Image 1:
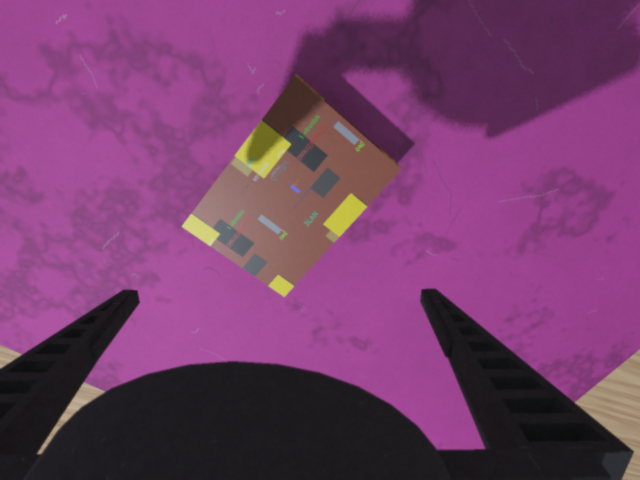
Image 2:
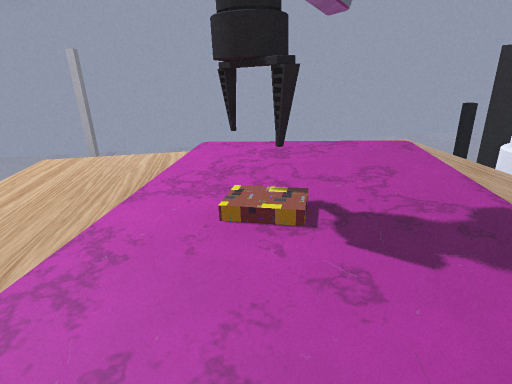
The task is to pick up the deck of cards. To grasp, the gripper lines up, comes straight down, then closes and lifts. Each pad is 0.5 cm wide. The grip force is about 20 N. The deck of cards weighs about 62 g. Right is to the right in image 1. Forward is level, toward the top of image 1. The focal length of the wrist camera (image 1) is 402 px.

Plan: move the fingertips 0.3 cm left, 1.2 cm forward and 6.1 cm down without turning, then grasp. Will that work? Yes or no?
No

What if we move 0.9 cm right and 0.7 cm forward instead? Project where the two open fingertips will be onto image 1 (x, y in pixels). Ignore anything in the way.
(165, 274) and (453, 273)

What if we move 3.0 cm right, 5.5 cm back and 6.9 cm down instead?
(269, 315) and (435, 315)
